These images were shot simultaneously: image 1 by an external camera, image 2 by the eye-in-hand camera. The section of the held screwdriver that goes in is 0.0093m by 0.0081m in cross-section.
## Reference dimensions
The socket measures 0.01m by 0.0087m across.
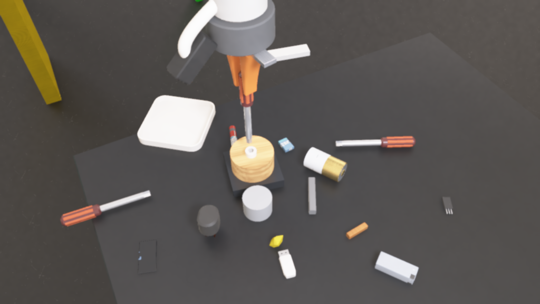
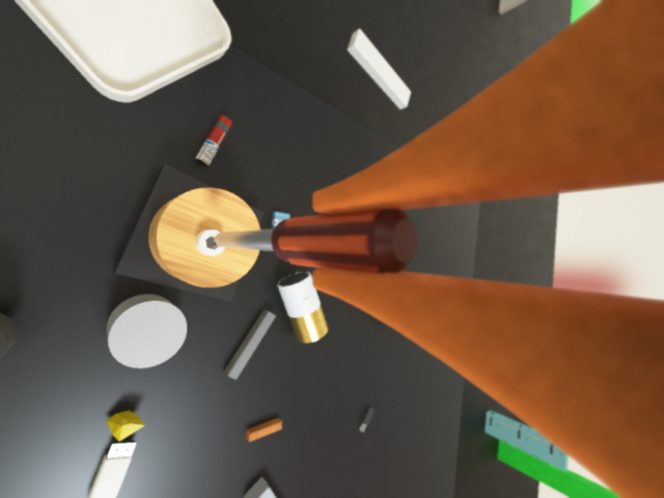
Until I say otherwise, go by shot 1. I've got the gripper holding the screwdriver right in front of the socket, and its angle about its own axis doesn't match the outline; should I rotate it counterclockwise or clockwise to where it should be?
Rotate it 21° clockwise.
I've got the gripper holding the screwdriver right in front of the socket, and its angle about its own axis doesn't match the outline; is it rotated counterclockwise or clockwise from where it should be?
It's rotated 21° counterclockwise from where it should be.
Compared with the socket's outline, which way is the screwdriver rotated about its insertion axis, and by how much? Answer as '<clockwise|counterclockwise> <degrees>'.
counterclockwise 21
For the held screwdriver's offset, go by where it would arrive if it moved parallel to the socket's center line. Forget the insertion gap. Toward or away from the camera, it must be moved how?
Toward the camera
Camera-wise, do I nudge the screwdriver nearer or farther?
nearer
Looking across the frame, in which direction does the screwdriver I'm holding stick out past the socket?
To the left.
